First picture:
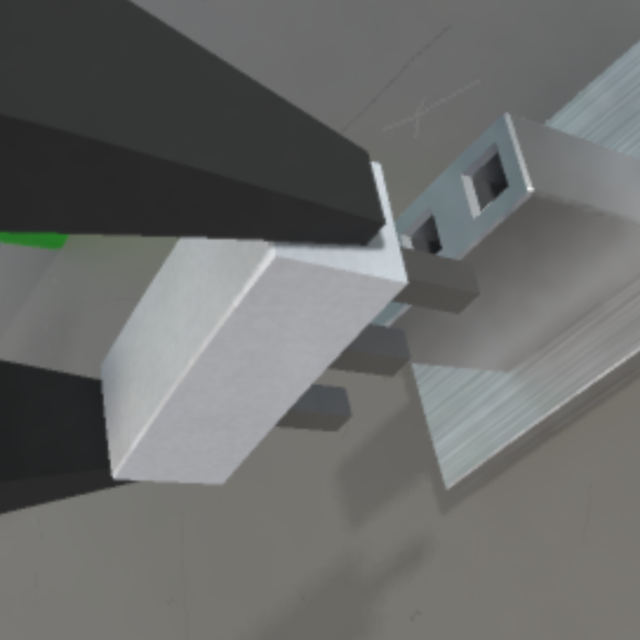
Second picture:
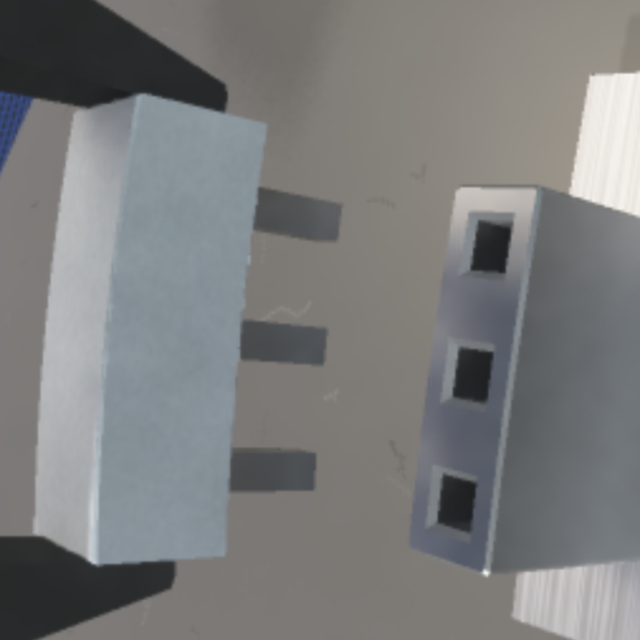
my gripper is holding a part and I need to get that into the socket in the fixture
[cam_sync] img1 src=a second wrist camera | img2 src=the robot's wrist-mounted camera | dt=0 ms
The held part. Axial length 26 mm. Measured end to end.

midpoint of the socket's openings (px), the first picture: [420, 241]
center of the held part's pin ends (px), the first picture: [398, 353]
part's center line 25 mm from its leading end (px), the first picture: [181, 320]
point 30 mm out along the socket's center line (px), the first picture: [184, 196]
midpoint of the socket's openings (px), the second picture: [467, 374]
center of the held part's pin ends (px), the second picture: [314, 345]
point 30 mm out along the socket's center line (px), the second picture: [179, 345]
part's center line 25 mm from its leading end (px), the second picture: [86, 325]
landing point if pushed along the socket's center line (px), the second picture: [368, 351]
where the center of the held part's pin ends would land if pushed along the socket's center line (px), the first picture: [448, 358]
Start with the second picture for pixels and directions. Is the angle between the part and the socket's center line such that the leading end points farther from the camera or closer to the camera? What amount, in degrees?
farther, 2 degrees
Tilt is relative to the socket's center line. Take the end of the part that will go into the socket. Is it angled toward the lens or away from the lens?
Away from the lens
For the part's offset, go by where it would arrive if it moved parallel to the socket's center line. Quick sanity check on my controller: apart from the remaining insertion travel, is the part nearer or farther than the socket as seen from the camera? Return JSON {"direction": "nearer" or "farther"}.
{"direction": "farther"}
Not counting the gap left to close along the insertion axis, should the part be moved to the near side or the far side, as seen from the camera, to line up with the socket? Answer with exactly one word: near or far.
near
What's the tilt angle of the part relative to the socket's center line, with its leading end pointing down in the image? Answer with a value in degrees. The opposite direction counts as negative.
-1
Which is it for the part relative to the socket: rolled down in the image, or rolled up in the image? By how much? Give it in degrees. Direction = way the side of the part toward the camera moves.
up, 2 degrees
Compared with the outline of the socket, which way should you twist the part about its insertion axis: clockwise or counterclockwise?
Twist it clockwise.
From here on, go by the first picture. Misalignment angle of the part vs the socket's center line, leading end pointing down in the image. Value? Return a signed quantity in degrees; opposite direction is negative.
2
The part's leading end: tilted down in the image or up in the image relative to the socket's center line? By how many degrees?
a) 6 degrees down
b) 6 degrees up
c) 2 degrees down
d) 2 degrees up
c
